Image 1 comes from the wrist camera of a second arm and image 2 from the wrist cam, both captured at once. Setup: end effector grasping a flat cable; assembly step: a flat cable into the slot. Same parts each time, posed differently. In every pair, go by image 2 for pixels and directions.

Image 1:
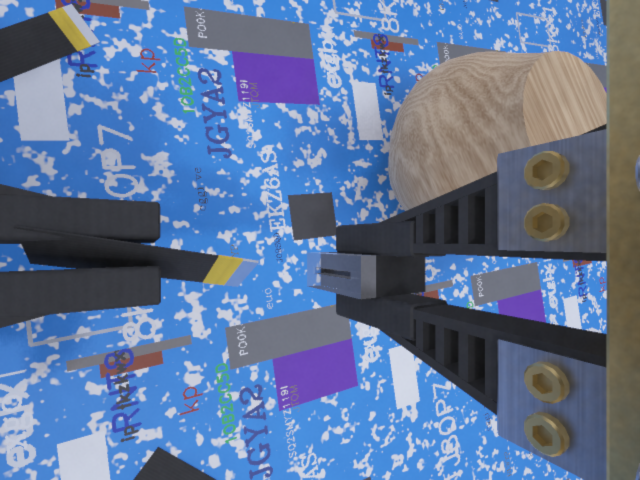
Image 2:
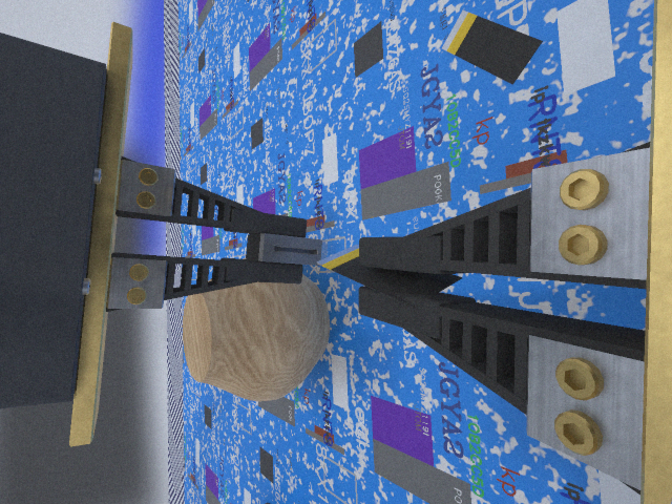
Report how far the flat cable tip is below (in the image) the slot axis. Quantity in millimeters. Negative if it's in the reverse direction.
0
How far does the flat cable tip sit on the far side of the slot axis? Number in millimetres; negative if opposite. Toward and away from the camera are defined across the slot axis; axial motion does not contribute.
+6
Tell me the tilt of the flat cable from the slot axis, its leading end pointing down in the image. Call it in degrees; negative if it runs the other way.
-10
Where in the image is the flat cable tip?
(337,253)
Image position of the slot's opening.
(296,250)
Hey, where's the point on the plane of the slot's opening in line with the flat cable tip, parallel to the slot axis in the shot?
(309,252)
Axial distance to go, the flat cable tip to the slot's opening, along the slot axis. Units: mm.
23 mm

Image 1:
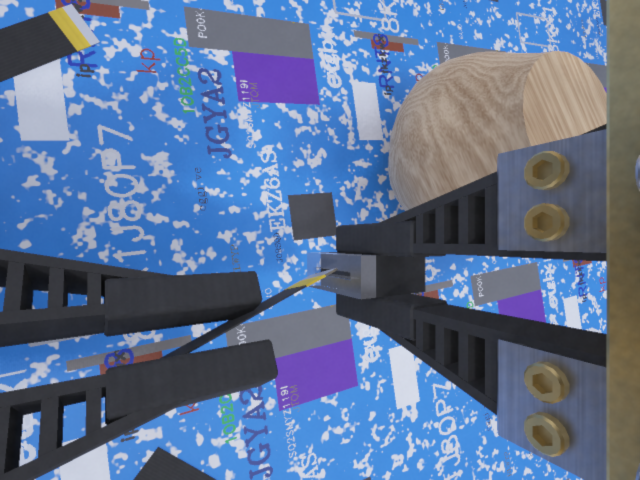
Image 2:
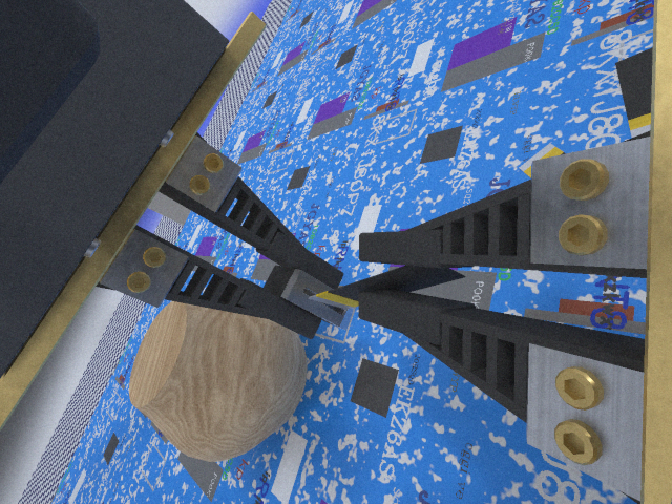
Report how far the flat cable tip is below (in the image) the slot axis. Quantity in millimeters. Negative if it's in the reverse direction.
0
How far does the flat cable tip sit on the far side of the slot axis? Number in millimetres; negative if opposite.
0
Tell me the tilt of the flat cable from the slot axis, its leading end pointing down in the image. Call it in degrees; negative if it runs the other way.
+23
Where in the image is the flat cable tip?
(328,303)
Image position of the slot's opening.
(325,301)
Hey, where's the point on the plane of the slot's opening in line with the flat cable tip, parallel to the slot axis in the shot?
(324,302)
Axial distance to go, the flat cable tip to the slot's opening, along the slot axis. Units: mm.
3 mm

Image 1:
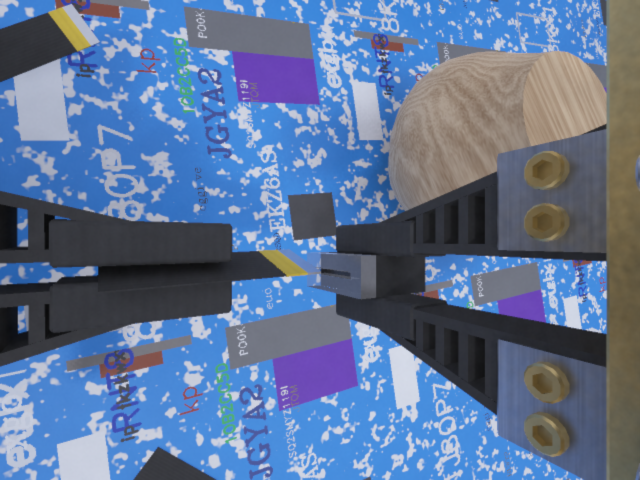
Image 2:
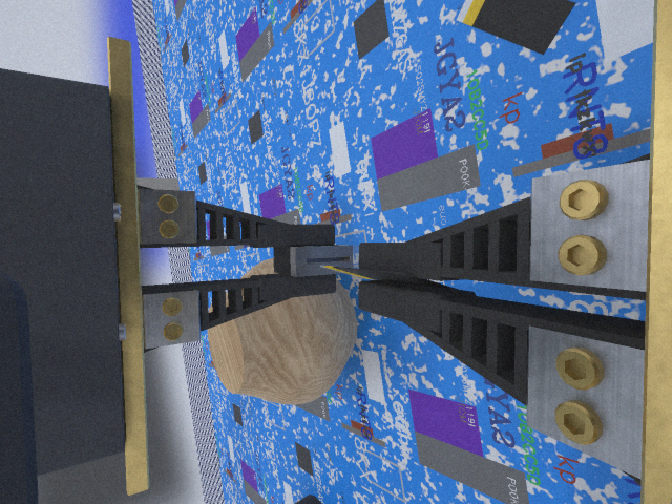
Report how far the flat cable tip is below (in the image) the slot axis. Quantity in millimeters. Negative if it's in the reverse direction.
+4
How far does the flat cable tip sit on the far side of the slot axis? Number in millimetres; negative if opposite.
+1
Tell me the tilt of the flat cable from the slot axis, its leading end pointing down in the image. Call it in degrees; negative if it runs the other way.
+1
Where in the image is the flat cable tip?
(341,271)
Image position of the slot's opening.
(329,260)
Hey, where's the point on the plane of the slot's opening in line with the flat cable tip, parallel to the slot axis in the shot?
(329,270)
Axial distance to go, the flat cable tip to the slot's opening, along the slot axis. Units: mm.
9 mm
